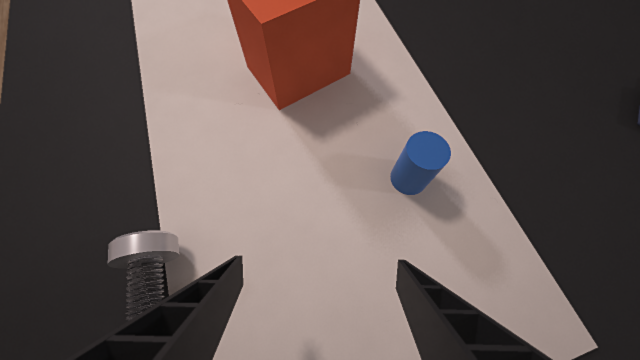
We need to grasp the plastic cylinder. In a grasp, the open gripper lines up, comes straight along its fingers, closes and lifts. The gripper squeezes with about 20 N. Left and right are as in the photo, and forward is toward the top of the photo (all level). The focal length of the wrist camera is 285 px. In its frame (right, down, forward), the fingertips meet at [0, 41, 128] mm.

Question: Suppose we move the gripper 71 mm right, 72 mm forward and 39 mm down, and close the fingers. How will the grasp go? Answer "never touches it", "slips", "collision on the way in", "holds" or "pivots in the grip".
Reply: holds

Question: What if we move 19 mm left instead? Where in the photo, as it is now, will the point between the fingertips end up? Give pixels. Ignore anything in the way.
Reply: [277, 272]

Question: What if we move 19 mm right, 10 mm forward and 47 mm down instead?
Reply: [351, 263]

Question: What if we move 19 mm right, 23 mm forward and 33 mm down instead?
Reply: [352, 238]

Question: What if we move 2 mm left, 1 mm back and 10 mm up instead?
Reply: [314, 273]

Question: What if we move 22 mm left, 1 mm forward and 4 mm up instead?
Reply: [269, 269]

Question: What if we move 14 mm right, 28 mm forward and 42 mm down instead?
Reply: [341, 233]
